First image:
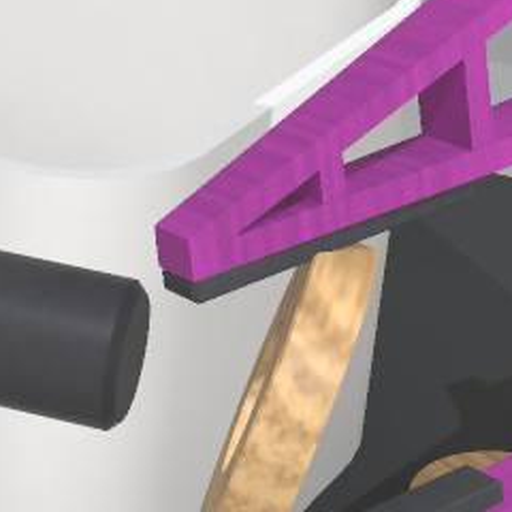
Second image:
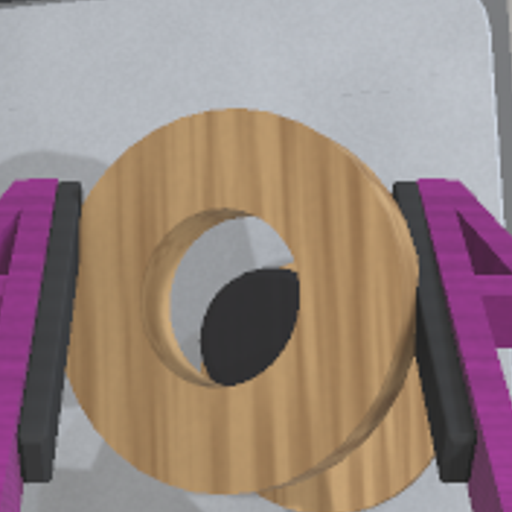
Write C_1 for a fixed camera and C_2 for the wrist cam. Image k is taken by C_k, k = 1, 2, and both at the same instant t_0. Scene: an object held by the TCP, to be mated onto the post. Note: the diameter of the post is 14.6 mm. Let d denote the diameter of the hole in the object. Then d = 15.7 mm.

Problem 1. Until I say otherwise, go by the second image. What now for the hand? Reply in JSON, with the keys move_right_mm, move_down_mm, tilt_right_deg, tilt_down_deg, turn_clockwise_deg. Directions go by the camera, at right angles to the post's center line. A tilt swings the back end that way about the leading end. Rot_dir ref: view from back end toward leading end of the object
{"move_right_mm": 0.1, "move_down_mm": 1.5, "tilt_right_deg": 14, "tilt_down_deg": -4, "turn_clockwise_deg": 0}
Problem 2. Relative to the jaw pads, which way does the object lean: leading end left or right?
right
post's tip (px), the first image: [132, 357]
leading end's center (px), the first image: [253, 393]
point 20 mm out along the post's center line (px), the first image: [340, 403]
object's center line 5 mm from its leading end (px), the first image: [303, 414]
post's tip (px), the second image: [268, 337]
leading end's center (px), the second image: [244, 302]
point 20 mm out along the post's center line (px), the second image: [229, 303]
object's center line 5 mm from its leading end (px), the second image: [220, 297]
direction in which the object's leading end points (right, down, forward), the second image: [0.45, 0.15, 0.88]
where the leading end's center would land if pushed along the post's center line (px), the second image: [267, 322]
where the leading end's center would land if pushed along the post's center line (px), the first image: [128, 365]
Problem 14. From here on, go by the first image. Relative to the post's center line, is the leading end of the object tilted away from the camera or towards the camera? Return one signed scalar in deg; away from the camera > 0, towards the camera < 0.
-11
